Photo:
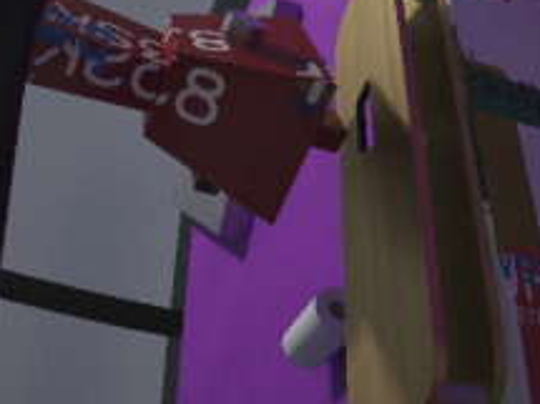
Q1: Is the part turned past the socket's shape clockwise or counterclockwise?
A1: counterclockwise
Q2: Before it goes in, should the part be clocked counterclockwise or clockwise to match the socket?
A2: clockwise
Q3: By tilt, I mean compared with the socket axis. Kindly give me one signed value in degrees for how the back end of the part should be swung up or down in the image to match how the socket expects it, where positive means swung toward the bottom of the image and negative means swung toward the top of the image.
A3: +2°
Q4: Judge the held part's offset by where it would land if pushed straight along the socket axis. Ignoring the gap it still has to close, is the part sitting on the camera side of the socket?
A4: No
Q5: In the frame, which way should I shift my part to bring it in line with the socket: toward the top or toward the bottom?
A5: top
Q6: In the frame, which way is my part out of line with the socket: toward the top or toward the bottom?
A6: bottom
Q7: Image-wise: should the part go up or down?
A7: Up
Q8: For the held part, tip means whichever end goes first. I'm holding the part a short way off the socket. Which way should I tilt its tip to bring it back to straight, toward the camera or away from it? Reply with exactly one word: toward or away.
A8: toward
